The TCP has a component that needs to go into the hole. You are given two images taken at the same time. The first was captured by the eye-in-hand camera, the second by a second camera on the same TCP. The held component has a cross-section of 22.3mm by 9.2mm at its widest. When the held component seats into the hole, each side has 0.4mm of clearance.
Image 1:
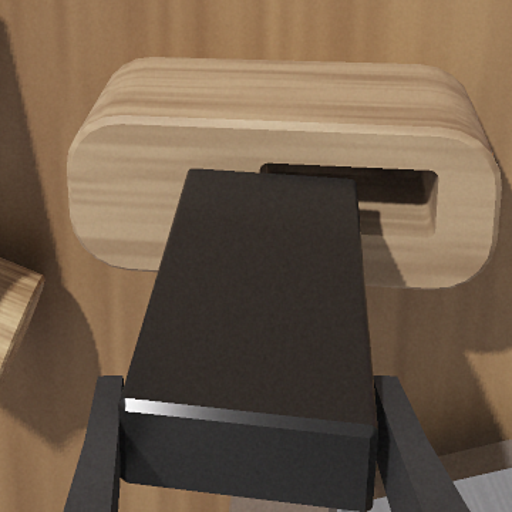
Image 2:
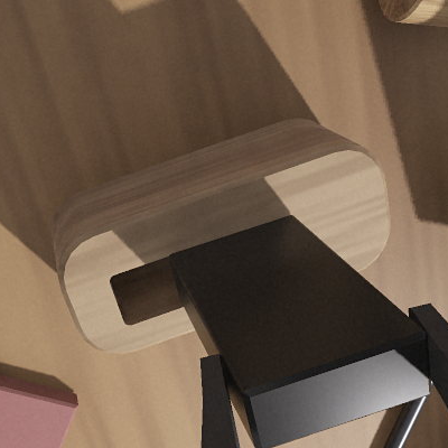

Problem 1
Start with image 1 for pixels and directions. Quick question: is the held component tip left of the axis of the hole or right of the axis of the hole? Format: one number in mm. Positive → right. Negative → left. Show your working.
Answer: Tip at (270, 202), hole at (346, 200)
Gap along the axis ≈ 0.2 mm
Pushed straight in, it lands at (270, 201)
Its miss has a component of 76.6 px left
Scale that way ≈ 7.59 px/mm
Offset = 76.6 / 7.59 = 10.1 mm
Answer: -10.1
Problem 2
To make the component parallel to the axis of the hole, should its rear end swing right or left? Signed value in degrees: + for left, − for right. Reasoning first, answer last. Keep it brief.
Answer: Tip at (270, 202)
30 mm back along its center line: (255, 346)
If it were straight, that would be at (255, 346)
The difference has a component of 0.0 px right
At about 9.8 px/mm, that's 0.0 / 9.8 = 0.0 mm
Its rear end leans asin(0.0 / 30) = 0° that way
Answer: 0
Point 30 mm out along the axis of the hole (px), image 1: (356, 346)
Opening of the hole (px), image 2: (180, 280)
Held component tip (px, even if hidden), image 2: (235, 257)
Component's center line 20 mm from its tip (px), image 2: (272, 305)
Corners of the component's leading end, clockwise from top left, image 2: (171, 256), (289, 217), (297, 259), (182, 296)
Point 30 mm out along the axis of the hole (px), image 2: (226, 365)
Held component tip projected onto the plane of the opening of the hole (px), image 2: (235, 257)
